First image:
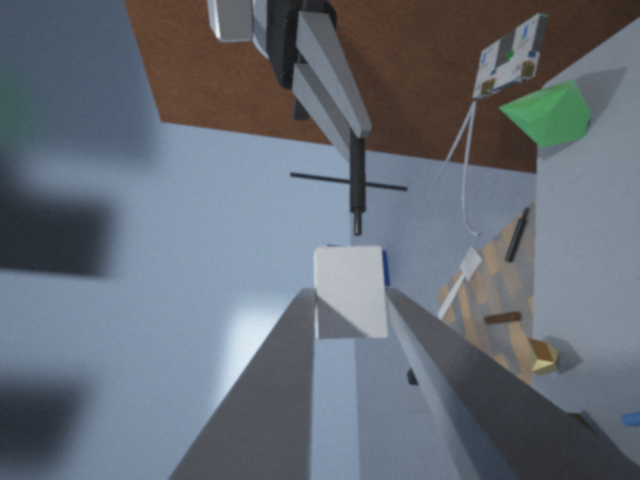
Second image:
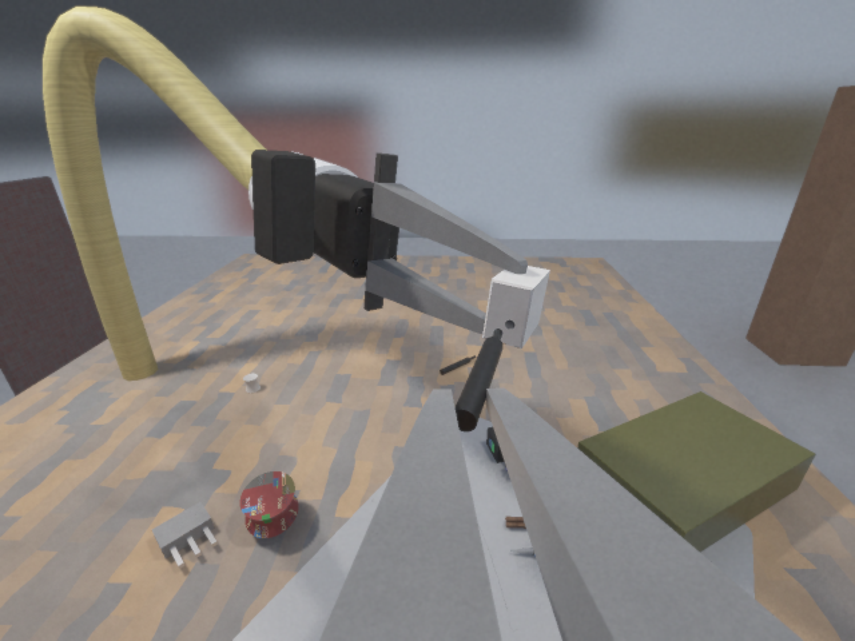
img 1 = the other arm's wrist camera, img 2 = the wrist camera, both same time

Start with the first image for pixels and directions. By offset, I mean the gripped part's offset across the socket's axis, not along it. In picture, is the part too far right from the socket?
Yes
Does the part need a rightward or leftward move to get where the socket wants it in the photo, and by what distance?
Leftward, 2 mm
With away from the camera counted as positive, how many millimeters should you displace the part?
2 mm
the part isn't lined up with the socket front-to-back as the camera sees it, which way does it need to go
back, away from the camera
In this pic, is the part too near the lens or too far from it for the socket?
Too near
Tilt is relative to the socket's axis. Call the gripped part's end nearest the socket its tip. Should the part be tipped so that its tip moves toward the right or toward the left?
Its tip should move toward the right.
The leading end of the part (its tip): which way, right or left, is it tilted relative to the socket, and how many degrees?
Left, 2.8°
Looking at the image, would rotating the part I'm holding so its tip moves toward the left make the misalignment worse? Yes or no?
Yes
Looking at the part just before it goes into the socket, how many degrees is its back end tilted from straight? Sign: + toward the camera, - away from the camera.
-8.3°
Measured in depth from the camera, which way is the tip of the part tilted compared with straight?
Toward the camera
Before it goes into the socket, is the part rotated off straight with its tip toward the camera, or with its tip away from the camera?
It's rotated with its tip toward the camera.
